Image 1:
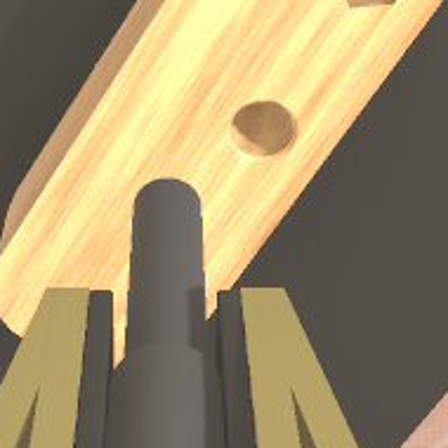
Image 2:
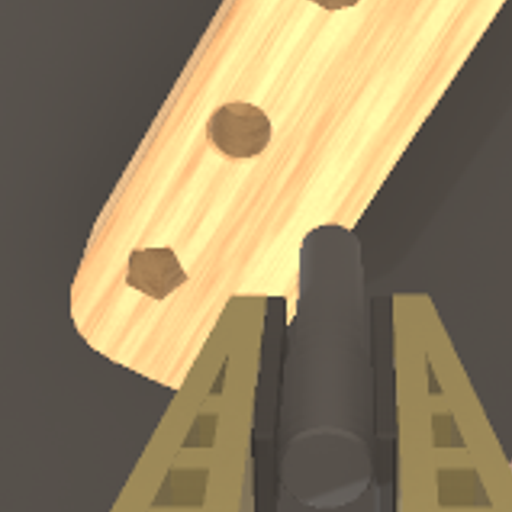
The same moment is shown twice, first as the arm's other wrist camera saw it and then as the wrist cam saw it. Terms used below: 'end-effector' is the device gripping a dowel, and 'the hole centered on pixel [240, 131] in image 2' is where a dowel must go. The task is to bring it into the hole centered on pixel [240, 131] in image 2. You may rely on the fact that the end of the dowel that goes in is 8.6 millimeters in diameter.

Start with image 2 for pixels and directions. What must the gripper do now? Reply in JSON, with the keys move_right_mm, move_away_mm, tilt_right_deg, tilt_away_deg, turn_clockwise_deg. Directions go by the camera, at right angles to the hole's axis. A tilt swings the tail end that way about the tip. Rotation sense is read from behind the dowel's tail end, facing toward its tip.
{"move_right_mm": -15.1, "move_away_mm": -4.0, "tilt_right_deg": 0, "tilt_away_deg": 0, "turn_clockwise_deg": 0}
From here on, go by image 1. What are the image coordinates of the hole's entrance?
[262, 131]
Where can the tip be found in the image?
[167, 207]
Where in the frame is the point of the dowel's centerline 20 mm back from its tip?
[166, 319]
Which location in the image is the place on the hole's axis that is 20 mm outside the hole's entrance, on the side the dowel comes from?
[275, 210]
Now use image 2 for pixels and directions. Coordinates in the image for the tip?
[330, 250]
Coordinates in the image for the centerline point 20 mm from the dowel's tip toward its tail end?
[329, 328]
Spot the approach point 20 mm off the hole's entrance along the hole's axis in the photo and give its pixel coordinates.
[229, 189]
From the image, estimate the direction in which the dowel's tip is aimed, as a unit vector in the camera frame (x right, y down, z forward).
[0.00, -0.42, 0.91]
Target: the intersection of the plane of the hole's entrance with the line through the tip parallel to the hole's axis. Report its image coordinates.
[333, 164]
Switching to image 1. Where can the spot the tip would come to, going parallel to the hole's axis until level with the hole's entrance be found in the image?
[167, 98]
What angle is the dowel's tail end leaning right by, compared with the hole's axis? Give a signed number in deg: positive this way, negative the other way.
-0.4
